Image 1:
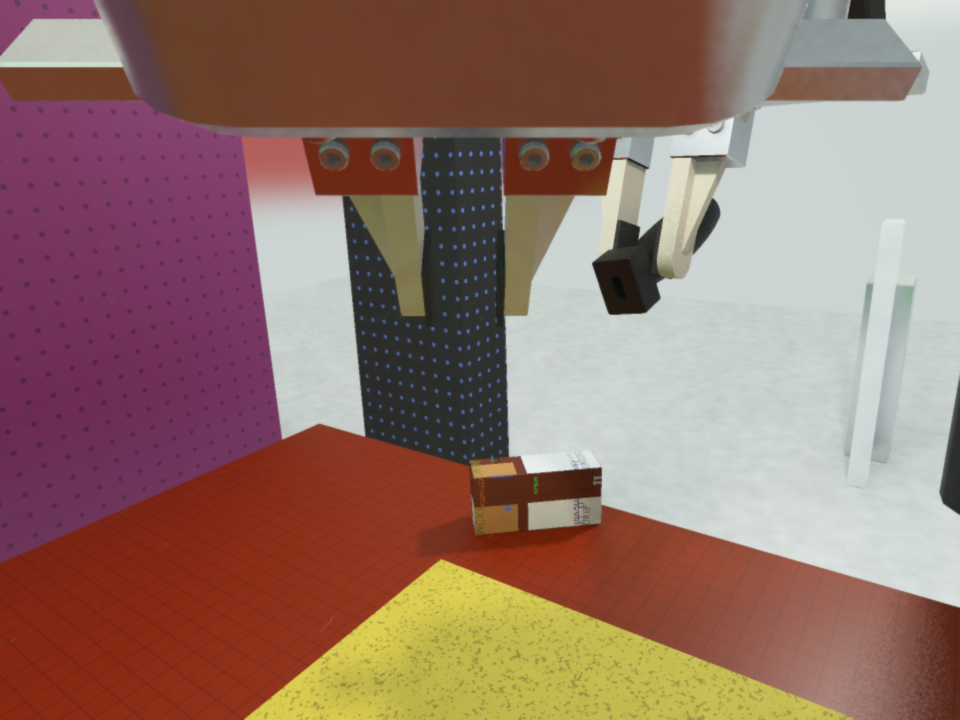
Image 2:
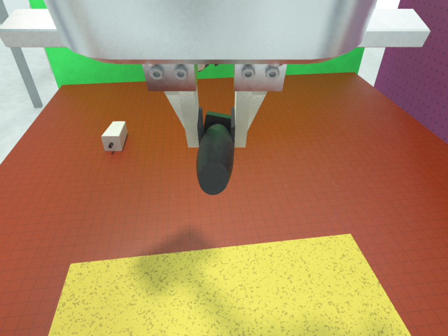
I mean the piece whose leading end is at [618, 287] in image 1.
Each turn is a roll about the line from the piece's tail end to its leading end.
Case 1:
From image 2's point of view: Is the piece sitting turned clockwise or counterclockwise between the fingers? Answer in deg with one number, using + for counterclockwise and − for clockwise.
-11

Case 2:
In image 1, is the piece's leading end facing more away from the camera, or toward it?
Toward

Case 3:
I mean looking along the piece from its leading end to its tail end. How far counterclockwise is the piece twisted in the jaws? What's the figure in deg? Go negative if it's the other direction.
11

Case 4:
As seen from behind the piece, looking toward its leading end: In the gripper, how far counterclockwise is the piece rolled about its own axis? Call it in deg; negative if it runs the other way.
-11
